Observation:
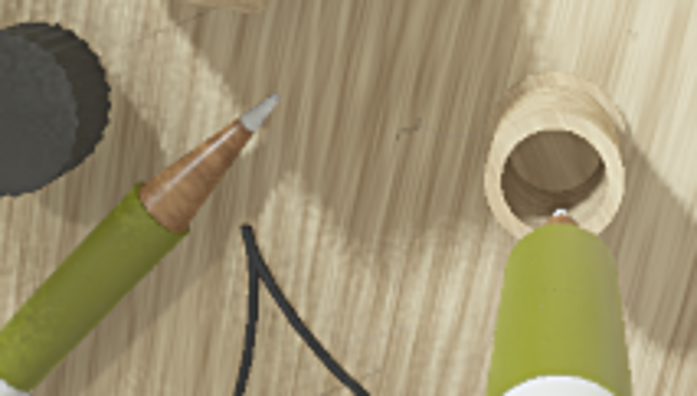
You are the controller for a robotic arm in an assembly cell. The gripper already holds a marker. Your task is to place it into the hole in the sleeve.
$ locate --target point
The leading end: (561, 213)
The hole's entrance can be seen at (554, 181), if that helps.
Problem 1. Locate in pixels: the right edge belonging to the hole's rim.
(608, 181)
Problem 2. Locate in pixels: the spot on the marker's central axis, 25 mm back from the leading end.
(561, 261)
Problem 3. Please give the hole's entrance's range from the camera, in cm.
21.1 cm
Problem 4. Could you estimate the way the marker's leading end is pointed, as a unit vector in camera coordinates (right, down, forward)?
[0.01, -0.34, 0.94]
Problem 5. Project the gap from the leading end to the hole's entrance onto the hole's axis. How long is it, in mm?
Unclear from nearly end-on: probably 10 to 32 mm. A look from the side would help.
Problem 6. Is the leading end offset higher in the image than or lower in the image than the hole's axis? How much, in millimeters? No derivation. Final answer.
higher, 0.1 mm
